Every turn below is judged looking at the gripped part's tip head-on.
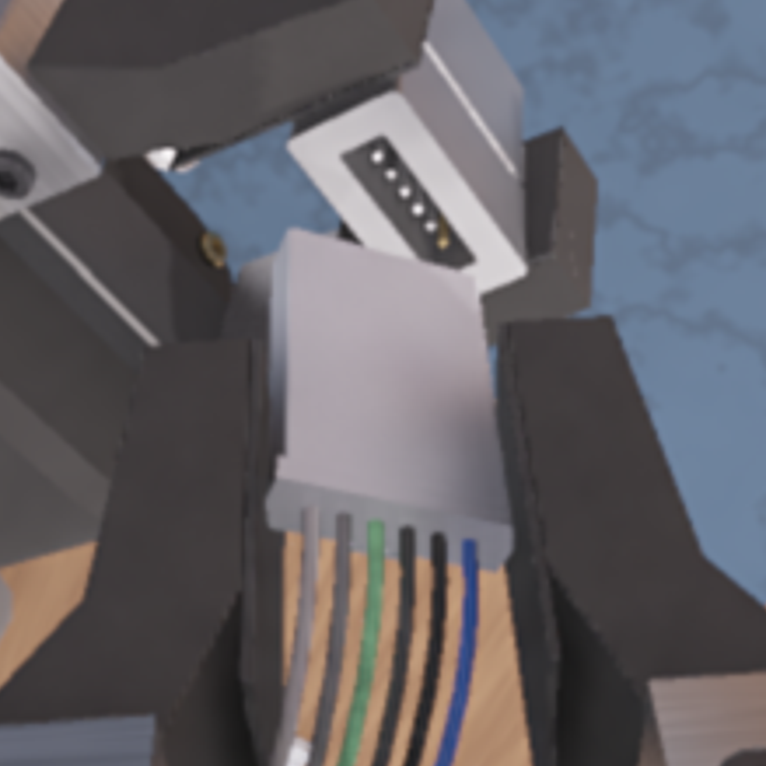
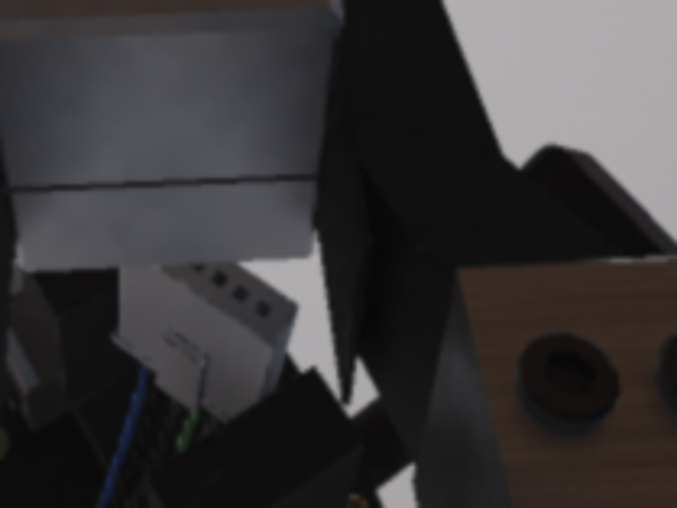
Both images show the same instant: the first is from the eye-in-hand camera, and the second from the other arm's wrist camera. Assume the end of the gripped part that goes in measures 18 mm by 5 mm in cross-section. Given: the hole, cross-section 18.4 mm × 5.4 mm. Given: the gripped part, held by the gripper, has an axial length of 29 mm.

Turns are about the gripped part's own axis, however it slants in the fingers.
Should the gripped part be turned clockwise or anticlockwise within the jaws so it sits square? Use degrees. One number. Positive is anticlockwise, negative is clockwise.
-23.2

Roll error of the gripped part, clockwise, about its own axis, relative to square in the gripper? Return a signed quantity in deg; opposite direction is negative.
-23.2

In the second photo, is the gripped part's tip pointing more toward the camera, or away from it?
toward
